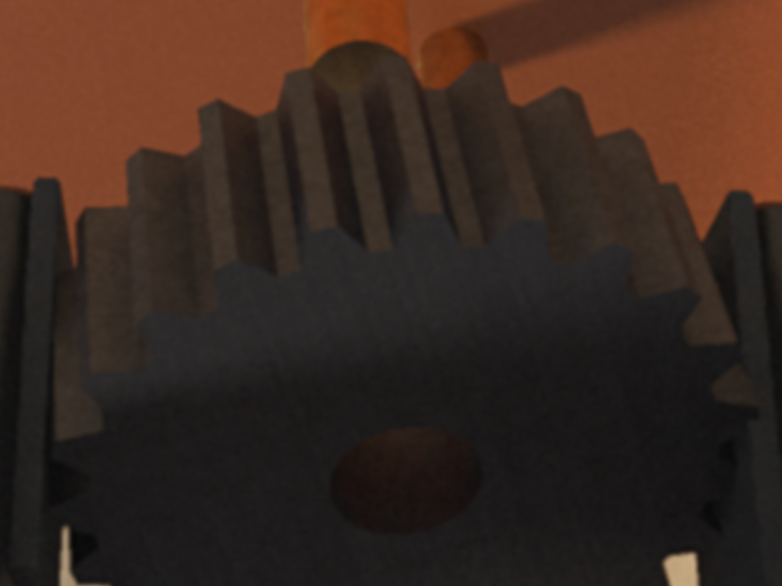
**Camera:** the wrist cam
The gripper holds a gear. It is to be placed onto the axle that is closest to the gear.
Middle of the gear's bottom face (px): (375, 316)

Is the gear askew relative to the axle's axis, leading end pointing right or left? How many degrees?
Left, 5.1 deg

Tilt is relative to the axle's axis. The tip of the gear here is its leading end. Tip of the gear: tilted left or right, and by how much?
Left by 5.1°
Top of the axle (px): (360, 84)
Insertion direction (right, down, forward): [0.02, -0.53, 0.85]
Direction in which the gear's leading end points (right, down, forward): [-0.08, -0.57, 0.82]

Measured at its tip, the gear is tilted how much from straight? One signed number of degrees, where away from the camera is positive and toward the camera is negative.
-3.3°
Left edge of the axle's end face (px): (306, 88)
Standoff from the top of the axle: 17.5 mm
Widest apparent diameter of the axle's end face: 109 px
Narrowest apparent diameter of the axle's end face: 88 px
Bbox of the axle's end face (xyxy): [306, 40, 414, 128]
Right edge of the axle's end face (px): (415, 81)
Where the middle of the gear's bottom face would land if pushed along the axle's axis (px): (360, 83)
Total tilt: 6.1 deg
